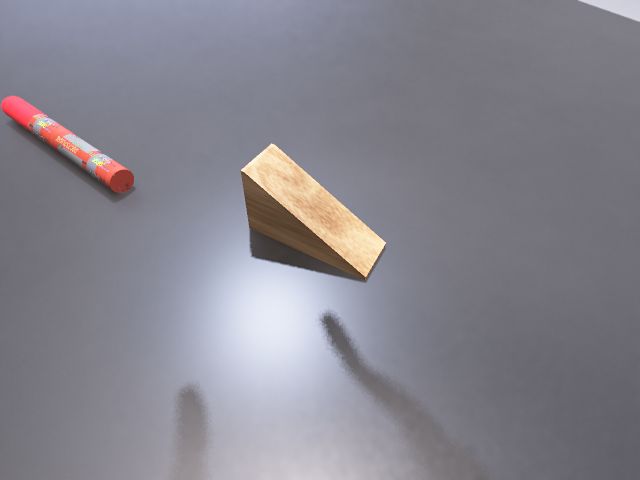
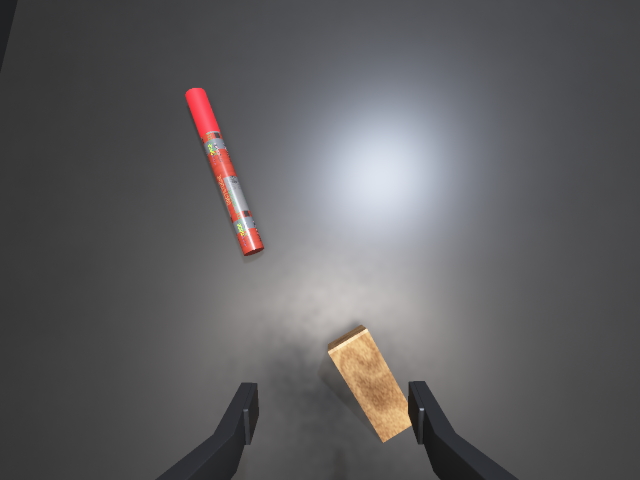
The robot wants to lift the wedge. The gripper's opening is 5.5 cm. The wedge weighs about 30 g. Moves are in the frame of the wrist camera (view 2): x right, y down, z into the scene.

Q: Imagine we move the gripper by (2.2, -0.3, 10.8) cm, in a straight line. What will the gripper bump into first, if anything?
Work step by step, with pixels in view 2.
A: Path of the gripper's tip: (332, 397) to (360, 323)
Height above the table: 13.5 cm to 2.9 cm
Nothing is in the way.
Answer: Nothing

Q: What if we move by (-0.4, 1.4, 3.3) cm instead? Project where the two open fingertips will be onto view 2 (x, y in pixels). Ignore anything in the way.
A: (262, 397) and (382, 396)

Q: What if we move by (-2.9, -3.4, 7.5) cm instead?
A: (230, 282) and (325, 280)

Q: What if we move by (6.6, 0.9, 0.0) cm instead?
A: (437, 421) and (589, 420)
